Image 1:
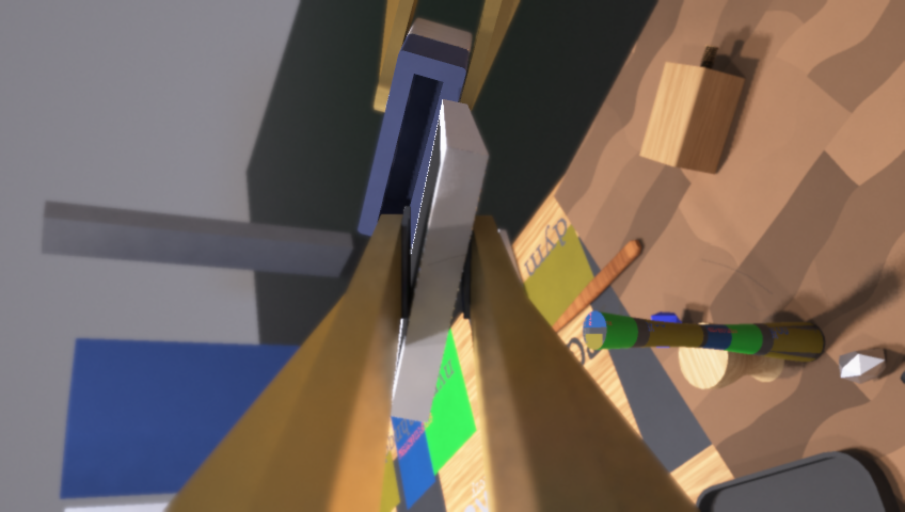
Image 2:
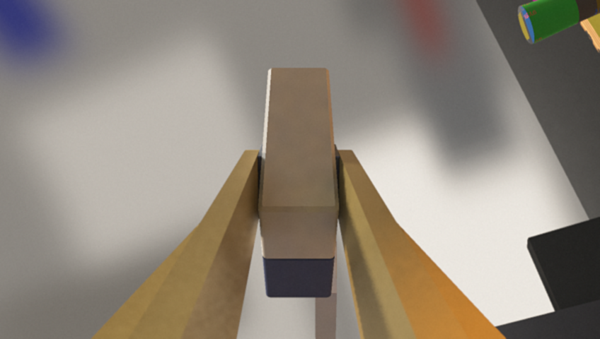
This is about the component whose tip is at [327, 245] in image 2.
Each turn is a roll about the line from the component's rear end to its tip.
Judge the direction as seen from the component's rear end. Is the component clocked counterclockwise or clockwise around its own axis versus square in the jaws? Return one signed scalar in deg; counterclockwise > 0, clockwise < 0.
-11.2
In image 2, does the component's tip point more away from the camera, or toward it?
toward
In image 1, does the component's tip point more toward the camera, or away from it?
away
